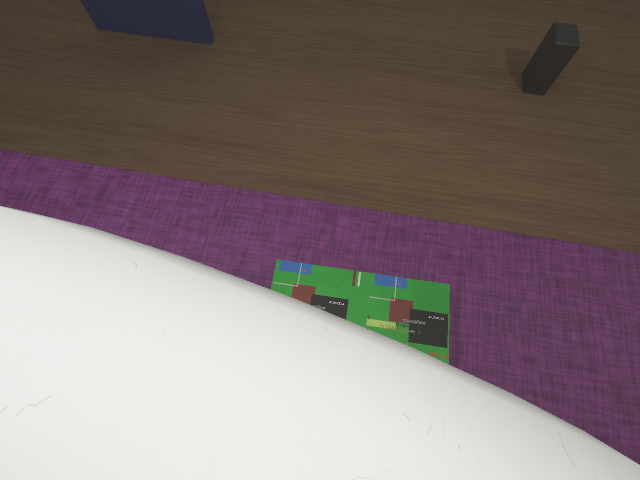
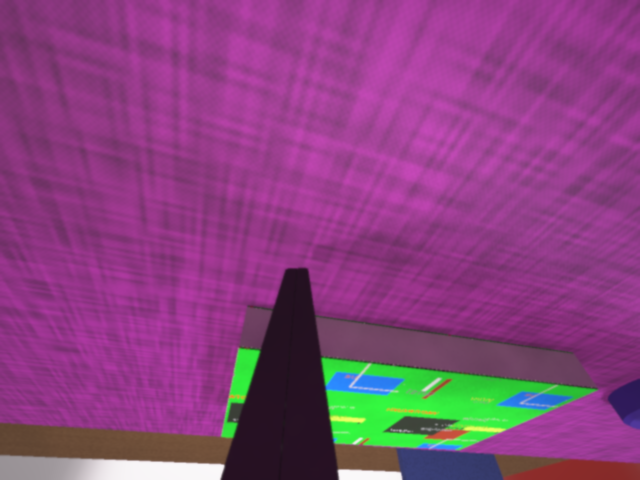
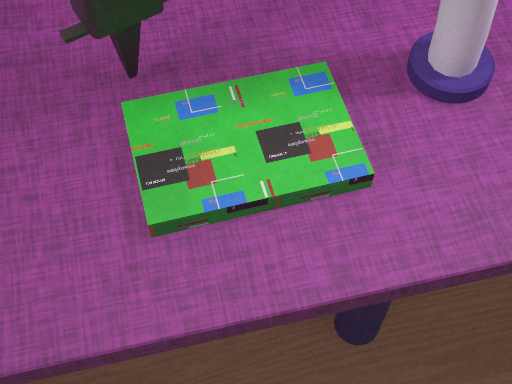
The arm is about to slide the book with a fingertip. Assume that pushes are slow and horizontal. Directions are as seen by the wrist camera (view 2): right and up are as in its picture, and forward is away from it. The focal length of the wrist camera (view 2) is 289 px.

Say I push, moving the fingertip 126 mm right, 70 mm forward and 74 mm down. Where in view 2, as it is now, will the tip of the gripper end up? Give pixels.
[498, 373]

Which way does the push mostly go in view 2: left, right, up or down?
right

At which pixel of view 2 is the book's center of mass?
[383, 398]

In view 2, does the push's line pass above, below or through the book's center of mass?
Above it

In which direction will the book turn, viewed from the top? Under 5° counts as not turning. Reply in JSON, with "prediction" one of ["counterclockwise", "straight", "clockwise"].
{"prediction": "clockwise"}
